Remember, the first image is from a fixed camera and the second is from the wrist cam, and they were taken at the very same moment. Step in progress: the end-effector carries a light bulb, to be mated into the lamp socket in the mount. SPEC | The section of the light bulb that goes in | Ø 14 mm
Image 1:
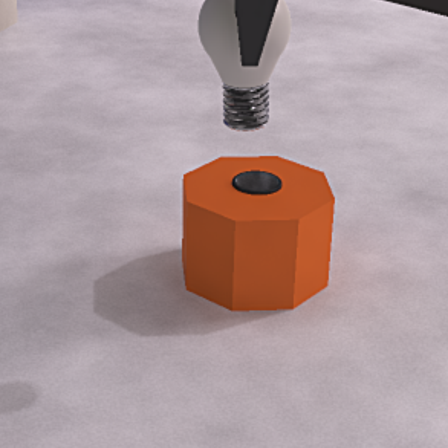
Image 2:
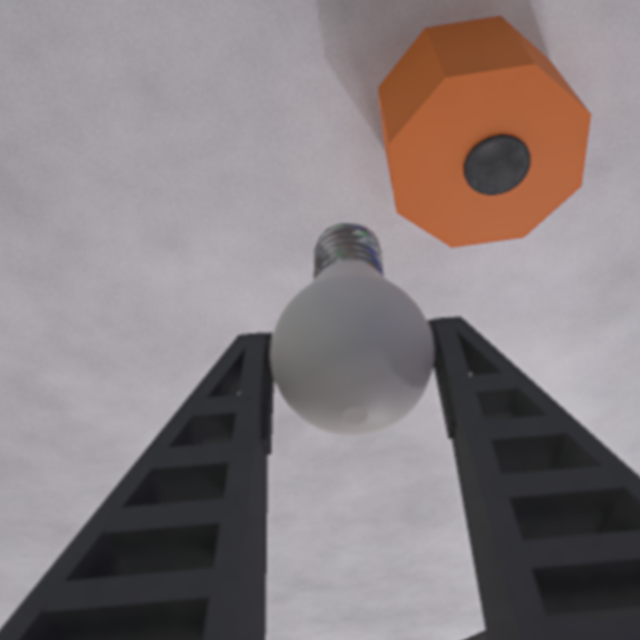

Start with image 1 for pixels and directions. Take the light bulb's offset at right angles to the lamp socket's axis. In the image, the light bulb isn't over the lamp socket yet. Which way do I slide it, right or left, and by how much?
Right, 4.3 mm

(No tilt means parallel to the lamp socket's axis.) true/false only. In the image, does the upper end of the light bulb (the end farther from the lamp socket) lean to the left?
true

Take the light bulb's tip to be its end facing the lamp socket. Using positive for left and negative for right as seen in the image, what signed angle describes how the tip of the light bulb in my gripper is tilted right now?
-3.0°

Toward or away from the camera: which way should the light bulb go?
Away from the camera

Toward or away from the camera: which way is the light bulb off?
Toward the camera
